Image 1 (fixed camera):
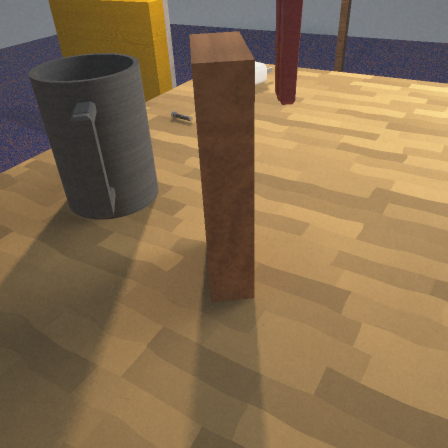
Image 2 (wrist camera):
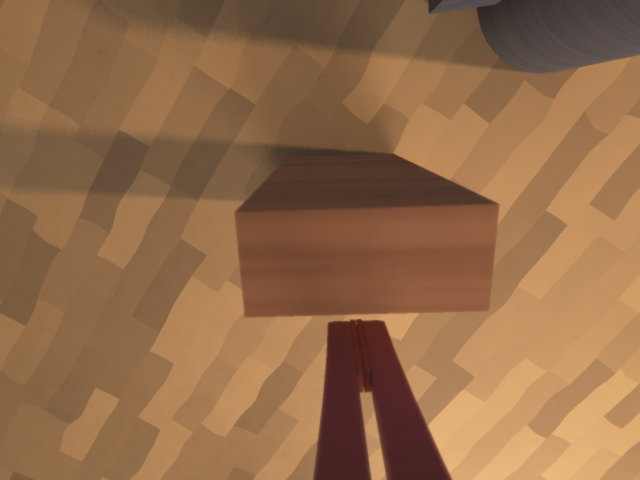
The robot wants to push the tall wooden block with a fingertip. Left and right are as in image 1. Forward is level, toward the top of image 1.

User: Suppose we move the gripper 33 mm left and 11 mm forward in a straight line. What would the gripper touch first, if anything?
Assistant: The tall wooden block
